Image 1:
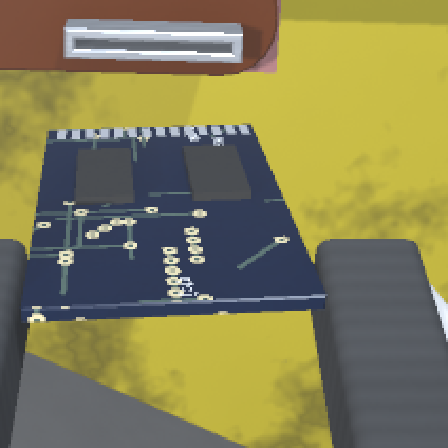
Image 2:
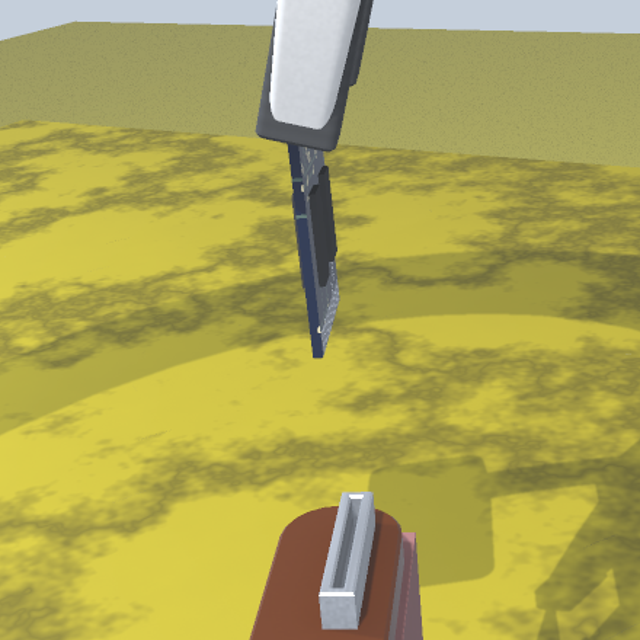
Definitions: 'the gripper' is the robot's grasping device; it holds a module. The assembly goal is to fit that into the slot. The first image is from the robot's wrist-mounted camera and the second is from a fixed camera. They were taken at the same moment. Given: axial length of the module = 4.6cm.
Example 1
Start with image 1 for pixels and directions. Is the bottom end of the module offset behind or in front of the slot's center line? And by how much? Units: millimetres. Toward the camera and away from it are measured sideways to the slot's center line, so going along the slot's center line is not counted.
0 mm

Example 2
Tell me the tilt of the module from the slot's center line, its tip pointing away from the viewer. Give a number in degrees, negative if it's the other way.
+2

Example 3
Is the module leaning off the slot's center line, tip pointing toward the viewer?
no

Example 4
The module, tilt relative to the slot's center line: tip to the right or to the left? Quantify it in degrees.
left, 4°

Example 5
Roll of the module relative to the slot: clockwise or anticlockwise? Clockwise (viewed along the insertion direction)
anticlockwise

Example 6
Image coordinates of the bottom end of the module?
[150, 131]

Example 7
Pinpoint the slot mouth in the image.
[153, 46]

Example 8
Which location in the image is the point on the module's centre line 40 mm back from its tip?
[171, 277]

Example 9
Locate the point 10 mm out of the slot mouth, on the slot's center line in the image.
[153, 64]

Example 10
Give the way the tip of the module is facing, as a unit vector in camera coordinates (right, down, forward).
[-0.07, -0.26, 0.96]

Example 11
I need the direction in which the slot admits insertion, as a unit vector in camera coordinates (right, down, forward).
[-0.01, -0.29, 0.96]

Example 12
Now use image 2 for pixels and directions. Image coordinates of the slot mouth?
[347, 538]

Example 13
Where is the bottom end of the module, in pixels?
[327, 327]

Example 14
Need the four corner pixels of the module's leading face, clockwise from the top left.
[330, 301], [339, 300], [323, 358], [313, 359]

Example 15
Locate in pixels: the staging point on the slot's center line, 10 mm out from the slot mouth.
[342, 489]

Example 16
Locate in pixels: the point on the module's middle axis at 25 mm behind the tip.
[310, 177]

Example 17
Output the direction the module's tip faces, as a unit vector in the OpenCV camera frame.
[0.10, 0.94, 0.33]

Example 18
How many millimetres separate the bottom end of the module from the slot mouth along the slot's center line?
40 mm

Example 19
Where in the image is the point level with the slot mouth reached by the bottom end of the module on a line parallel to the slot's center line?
[347, 539]

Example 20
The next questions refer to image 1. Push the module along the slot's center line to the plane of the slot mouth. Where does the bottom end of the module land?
[153, 46]
